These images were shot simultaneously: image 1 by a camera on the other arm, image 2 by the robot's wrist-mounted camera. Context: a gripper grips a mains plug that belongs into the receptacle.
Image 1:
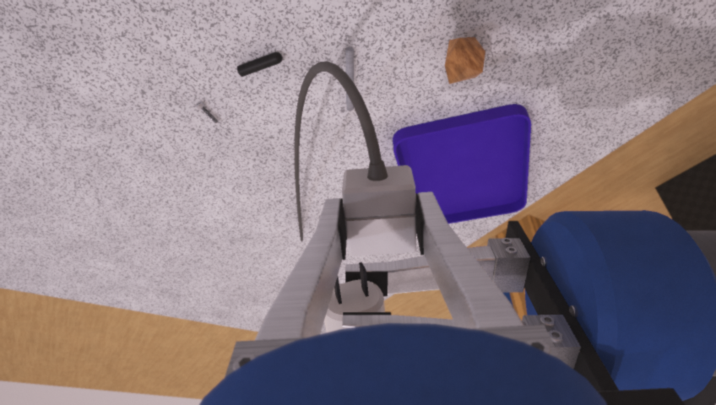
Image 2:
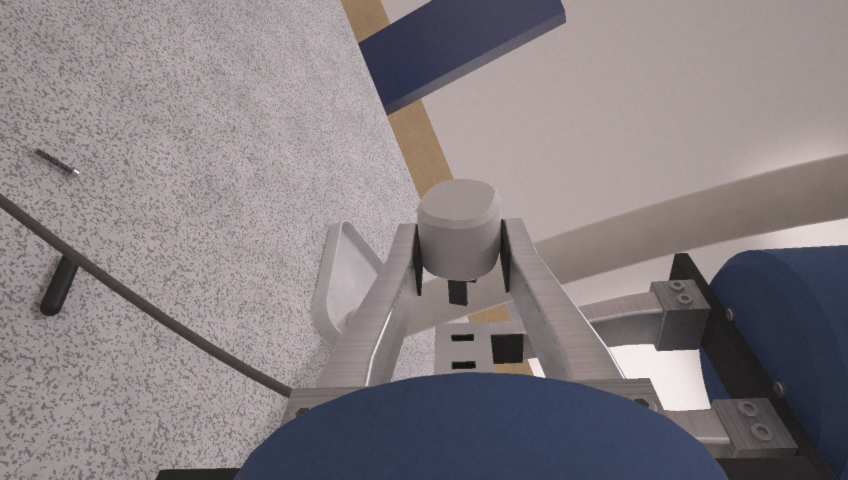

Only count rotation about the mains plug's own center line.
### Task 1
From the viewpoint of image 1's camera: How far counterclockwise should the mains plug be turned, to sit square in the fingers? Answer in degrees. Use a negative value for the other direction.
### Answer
-17.1
